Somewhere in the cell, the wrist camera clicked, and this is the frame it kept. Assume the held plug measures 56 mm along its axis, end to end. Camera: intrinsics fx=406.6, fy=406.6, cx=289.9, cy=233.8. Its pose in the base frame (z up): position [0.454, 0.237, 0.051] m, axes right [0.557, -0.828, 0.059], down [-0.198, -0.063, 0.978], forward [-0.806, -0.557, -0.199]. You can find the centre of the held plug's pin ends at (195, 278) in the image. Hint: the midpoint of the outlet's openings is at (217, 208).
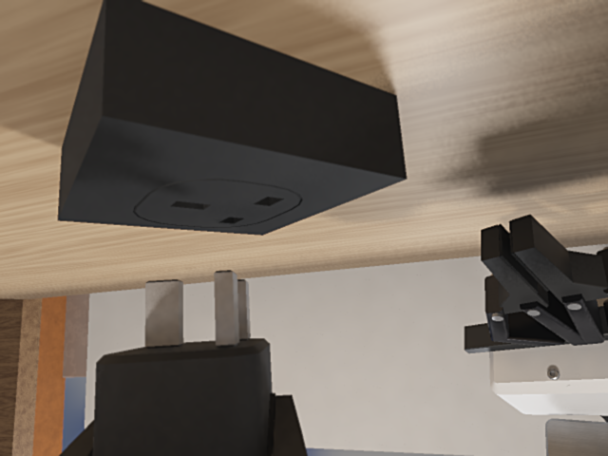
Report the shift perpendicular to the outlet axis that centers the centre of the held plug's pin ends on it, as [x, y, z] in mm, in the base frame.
[-2.2, -7.4, 0.0]
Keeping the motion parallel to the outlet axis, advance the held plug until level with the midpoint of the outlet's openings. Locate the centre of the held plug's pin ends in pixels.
(194, 203)
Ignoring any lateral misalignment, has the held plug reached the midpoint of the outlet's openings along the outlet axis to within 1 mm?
no
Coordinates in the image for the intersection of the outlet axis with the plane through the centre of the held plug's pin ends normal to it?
(219, 279)
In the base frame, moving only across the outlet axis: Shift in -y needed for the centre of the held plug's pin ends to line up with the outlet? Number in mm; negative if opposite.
7
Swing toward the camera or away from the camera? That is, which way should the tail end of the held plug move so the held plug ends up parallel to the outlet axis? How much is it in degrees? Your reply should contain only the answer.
0 degrees
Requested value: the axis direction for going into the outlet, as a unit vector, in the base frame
[0.00, 0.00, -1.00]
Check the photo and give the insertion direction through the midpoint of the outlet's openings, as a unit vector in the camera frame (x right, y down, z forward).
[-0.06, -0.98, 0.20]
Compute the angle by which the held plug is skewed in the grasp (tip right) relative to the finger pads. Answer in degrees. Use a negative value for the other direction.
0
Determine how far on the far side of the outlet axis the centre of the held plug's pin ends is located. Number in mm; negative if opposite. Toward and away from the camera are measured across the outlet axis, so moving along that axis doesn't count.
-5
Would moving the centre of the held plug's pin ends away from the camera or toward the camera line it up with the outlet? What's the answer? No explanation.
away
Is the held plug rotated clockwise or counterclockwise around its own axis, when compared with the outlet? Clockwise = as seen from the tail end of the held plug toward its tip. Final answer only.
counterclockwise
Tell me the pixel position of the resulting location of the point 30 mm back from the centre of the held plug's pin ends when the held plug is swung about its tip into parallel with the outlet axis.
(196, 408)
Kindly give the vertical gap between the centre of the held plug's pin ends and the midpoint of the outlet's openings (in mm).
19 mm
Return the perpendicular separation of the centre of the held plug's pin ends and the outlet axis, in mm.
8 mm
